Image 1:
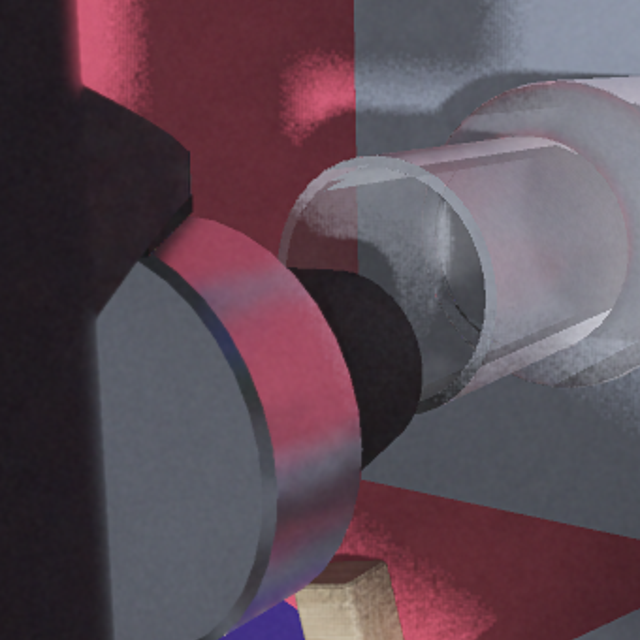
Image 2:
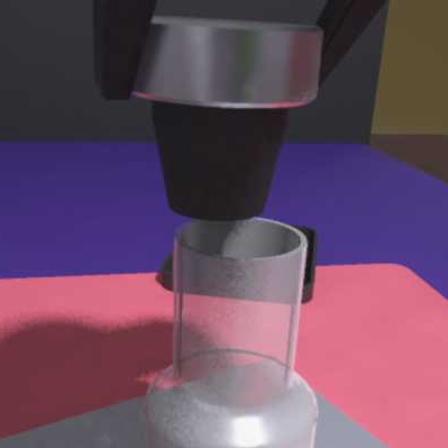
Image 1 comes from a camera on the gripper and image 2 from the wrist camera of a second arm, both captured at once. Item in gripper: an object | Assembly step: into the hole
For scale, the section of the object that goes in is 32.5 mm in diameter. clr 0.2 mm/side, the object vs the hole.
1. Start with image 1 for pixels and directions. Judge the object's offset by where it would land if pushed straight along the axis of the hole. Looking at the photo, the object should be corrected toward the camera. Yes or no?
Yes

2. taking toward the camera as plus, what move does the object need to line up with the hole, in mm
+2.7 mm

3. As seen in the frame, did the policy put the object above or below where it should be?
Below

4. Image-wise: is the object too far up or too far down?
Too far down
